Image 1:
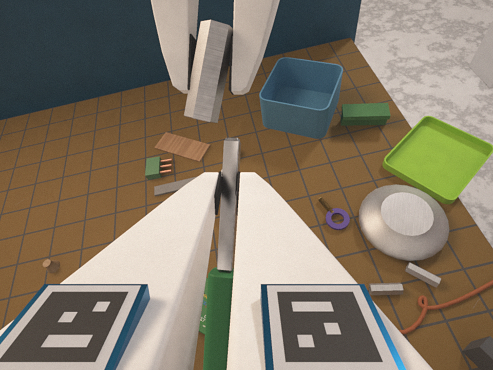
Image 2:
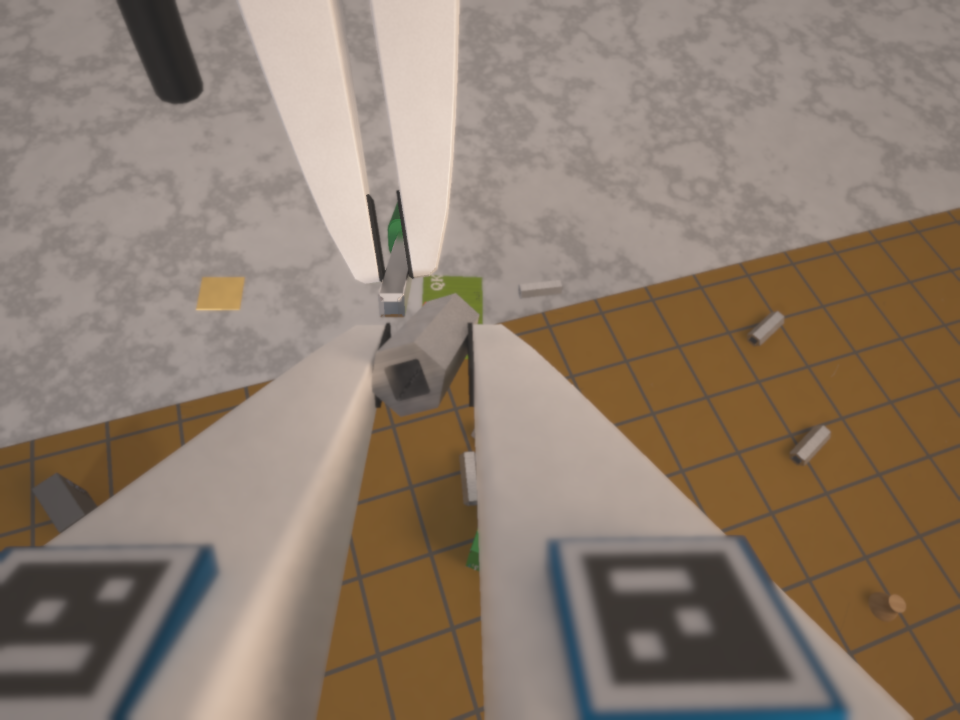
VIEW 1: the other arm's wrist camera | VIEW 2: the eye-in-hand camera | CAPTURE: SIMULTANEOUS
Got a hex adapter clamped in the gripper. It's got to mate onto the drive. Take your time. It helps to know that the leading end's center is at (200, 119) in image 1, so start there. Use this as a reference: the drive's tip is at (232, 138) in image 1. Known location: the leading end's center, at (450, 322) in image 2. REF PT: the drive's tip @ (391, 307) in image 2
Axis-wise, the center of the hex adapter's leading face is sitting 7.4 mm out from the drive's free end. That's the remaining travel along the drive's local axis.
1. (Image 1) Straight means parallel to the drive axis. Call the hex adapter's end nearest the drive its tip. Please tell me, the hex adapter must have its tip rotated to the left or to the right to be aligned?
To the right.
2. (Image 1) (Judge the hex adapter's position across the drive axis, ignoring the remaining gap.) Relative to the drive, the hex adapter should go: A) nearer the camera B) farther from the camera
A
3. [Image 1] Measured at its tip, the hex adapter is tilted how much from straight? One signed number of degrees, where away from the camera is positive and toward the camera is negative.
+10.9°
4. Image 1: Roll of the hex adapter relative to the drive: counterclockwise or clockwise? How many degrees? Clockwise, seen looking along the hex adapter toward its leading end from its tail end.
Counterclockwise, 19.2 degrees
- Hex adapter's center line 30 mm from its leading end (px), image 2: (418, 365)
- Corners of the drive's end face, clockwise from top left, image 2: (379, 298), (401, 297), (402, 317), (381, 317)
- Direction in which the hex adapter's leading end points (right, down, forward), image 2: [0.15, -0.32, 0.93]
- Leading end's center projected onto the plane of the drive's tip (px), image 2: (450, 309)
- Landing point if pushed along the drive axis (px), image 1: (199, 137)
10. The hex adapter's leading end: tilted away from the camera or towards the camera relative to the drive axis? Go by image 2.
Away
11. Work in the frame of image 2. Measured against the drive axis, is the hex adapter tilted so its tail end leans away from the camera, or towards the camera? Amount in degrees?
Towards, 6.8 degrees
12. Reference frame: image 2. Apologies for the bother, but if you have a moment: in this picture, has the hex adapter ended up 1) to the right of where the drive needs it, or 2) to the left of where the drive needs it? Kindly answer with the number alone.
1
